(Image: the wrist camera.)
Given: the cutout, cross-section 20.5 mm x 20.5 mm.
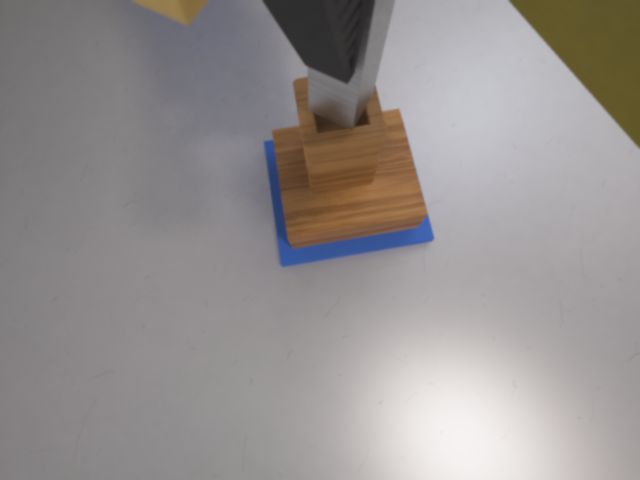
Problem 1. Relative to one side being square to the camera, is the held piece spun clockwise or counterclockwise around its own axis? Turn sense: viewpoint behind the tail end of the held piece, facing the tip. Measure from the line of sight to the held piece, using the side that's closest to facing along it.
clockwise

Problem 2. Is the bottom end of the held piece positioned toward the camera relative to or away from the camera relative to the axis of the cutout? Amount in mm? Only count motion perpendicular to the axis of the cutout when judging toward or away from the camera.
toward, 0.4 mm

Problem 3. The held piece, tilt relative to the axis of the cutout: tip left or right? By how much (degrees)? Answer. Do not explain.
left, 2.8°
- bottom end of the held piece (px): [341, 102]
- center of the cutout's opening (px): [338, 105]
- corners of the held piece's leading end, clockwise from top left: [330, 75], [373, 93], [352, 130], [308, 110]
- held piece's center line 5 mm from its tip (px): [342, 93]
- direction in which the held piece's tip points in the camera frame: [-0.01, 0.27, 0.96]
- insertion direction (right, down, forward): [0.04, 0.26, 0.97]
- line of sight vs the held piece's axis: 37.9°
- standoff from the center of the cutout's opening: 2.8 mm
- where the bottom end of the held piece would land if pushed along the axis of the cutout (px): [341, 106]
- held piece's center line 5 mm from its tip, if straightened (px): [341, 93]
